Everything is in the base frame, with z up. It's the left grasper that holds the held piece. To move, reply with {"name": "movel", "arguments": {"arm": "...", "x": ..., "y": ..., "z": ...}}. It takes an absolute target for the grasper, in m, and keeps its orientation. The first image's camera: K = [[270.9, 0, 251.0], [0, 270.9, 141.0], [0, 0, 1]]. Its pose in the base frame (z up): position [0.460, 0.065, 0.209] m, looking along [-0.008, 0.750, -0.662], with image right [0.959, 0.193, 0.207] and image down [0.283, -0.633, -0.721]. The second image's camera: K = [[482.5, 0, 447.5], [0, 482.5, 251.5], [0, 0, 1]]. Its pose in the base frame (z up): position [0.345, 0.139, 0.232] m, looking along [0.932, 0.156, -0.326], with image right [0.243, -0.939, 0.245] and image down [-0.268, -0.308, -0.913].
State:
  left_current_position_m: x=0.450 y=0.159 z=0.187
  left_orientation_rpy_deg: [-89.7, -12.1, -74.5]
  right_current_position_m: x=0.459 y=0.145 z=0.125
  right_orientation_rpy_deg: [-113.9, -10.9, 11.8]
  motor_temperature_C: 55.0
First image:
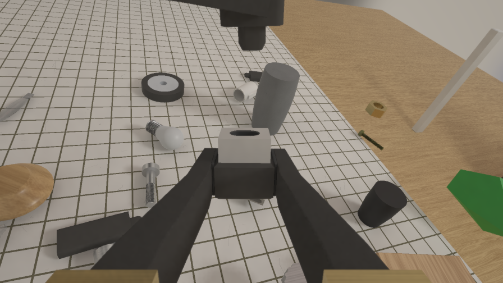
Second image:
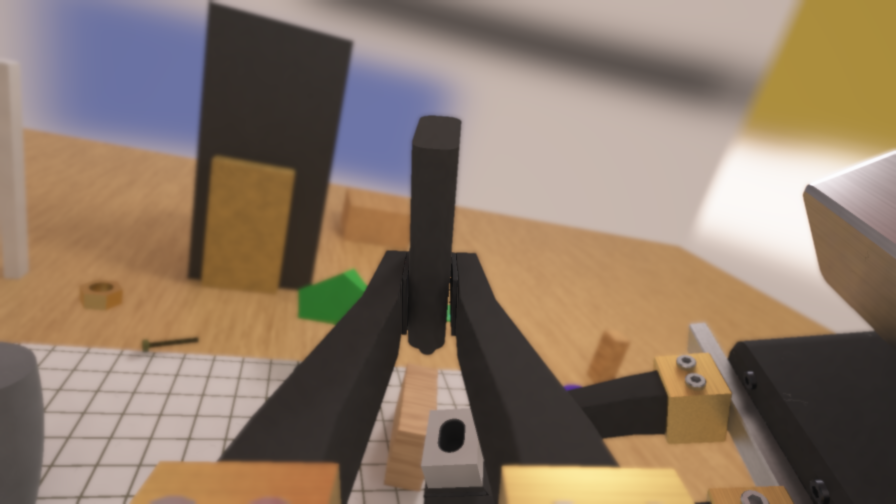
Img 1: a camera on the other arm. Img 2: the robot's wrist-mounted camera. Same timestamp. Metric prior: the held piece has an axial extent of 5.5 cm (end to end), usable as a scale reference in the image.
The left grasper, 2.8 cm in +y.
{"name": "movel", "arguments": {"arm": "left", "x": 0.450, "y": 0.187, "z": 0.187}}
